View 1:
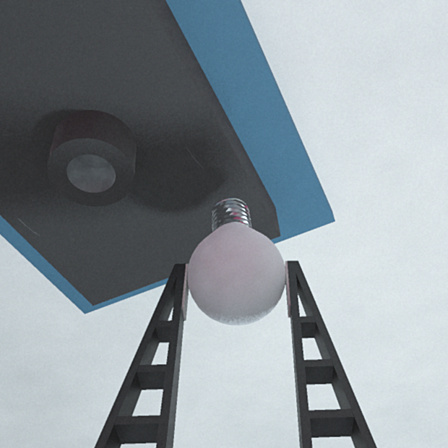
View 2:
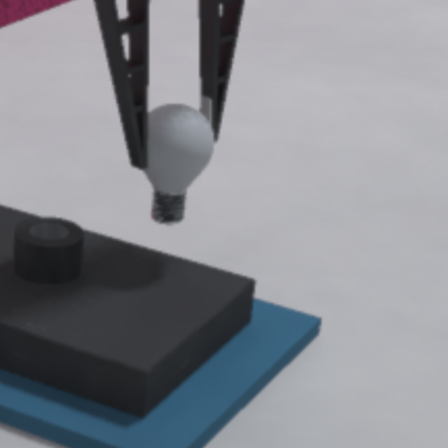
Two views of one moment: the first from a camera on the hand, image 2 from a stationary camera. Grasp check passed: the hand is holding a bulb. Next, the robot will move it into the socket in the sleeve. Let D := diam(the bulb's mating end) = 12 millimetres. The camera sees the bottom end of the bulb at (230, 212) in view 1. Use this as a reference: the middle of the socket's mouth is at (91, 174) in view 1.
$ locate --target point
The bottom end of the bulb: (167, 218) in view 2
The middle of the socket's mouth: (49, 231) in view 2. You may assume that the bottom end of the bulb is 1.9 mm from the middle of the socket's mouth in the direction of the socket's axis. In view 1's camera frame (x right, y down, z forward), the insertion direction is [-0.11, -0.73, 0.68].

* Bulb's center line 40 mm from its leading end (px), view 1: (240, 309)
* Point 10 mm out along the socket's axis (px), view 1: (88, 196)
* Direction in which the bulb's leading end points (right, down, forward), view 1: [-0.11, -0.72, 0.69]
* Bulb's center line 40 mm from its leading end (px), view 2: (176, 109)
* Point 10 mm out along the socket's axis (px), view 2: (50, 205)
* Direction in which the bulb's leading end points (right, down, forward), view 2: [0.00, 0.87, 0.49]
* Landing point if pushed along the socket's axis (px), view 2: (166, 223)
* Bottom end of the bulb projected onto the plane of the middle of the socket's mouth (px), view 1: (229, 207)
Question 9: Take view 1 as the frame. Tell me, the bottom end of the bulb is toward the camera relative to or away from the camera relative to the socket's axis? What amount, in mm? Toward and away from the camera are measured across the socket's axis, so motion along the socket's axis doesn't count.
Away, 11 mm
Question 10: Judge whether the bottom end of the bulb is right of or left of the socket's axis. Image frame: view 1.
Right
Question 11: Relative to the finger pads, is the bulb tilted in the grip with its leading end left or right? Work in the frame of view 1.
Left
